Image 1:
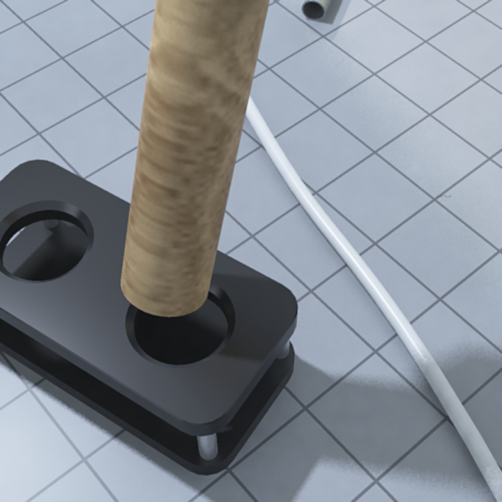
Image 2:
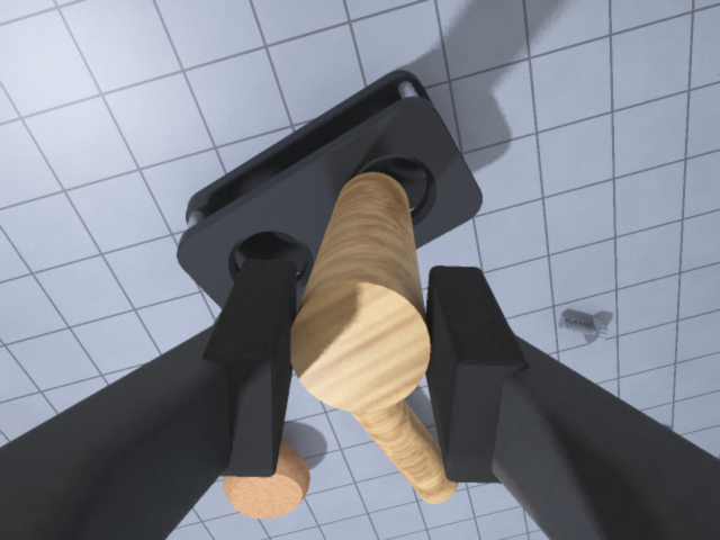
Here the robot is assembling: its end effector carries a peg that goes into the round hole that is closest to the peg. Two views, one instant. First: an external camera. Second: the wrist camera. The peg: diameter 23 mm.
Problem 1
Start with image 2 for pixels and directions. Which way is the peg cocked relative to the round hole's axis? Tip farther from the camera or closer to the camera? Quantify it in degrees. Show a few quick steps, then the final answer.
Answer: If it were straight, the peg would be seen about 30° from end-on
It's seen about 12° from end-on
Its back end leans 30 - 12 = 18° closer to the camera, so its tip points farther from the camera
=> farther, 18°
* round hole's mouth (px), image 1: (180, 319)
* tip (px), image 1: (164, 285)
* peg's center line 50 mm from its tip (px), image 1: (192, 123)
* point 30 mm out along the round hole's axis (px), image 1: (170, 253)
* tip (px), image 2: (372, 208)
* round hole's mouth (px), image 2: (392, 195)
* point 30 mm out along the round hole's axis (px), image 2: (408, 244)
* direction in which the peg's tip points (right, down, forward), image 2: [0.04, -0.31, 0.95]
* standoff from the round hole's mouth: 6.5 mm
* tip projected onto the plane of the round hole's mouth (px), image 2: (370, 198)
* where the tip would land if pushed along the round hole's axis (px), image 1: (167, 299)
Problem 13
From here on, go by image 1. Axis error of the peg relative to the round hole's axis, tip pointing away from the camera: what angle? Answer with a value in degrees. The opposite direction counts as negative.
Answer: -13
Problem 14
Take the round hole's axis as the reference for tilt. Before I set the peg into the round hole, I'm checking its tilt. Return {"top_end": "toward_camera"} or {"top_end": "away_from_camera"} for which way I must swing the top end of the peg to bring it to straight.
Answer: {"top_end": "toward_camera"}
